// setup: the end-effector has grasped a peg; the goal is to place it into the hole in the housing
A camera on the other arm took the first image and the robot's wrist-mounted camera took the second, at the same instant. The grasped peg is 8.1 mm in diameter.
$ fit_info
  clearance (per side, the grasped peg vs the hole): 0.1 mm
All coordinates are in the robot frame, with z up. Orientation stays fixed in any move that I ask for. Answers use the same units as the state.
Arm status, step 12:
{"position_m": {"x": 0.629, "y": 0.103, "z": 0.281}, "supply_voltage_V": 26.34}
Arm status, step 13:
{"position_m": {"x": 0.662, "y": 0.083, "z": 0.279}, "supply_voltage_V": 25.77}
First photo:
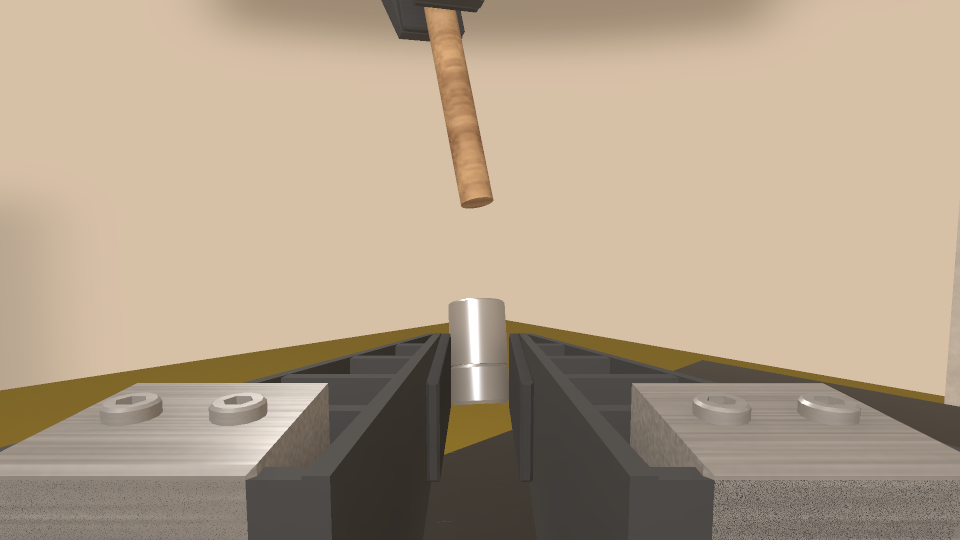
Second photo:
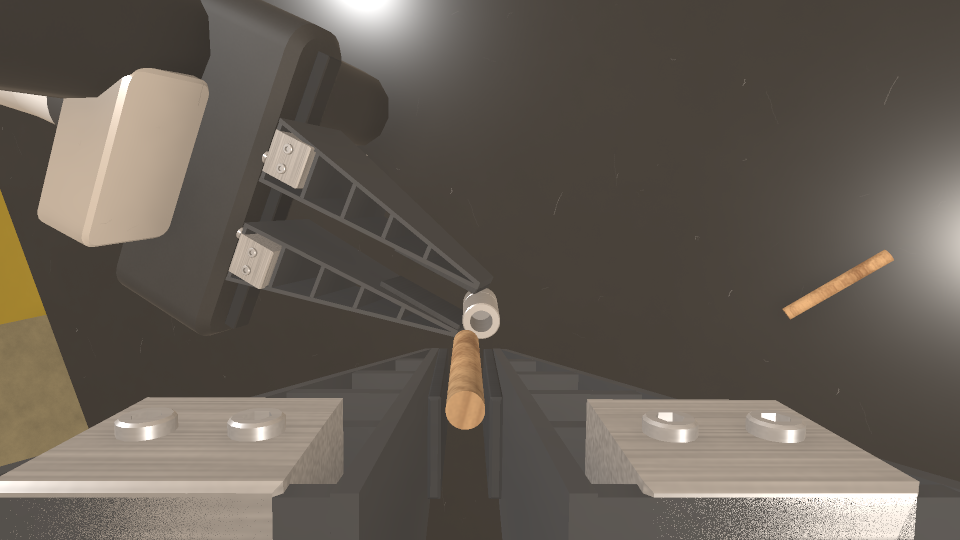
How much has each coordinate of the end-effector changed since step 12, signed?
{"x": 0.033, "y": -0.020, "z": -0.002}

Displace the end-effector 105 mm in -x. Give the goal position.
{"x": 0.557, "y": 0.083, "z": 0.279}
